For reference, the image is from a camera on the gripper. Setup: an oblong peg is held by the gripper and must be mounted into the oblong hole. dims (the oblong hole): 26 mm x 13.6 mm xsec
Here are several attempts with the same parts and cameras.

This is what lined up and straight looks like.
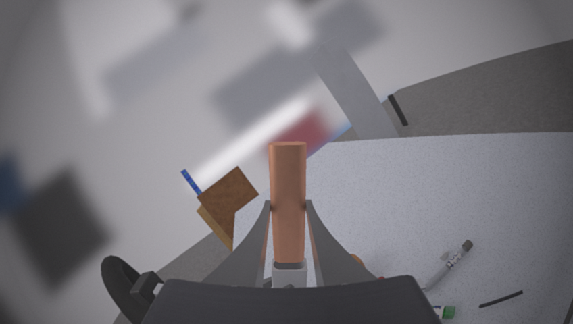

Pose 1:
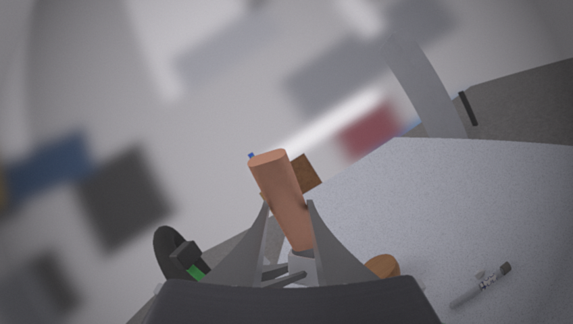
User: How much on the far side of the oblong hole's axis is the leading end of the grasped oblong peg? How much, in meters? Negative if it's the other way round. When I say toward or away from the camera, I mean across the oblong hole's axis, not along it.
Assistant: 0.0001
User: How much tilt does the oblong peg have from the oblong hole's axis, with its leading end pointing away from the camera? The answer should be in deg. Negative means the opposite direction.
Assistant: 16
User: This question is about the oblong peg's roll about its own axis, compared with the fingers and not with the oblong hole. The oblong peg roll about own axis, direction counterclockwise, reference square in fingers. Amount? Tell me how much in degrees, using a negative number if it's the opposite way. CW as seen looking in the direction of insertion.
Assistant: 3
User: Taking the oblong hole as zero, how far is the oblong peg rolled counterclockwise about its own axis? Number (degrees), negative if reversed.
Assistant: 19
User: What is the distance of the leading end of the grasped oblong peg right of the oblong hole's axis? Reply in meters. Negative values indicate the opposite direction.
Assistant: -0.0003
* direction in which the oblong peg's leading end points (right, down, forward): [0.31, 0.79, 0.53]
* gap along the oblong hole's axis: 0.0093 m

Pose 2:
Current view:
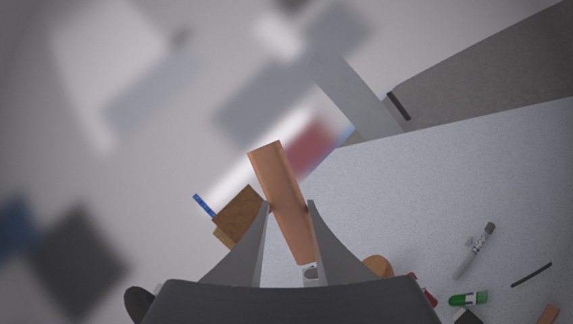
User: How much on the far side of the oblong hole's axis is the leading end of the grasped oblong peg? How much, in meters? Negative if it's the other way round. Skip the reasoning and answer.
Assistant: -0.0003
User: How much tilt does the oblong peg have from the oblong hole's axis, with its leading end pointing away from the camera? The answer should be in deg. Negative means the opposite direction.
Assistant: -5
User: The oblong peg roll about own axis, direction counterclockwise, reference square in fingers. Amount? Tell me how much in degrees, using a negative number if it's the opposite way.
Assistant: -7
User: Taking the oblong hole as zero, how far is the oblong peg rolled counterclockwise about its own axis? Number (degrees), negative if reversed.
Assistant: -5
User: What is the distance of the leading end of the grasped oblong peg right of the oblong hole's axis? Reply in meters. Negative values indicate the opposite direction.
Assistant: -0.0052
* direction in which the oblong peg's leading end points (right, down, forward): [0.38, 0.92, 0.10]
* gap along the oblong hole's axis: 0.0161 m
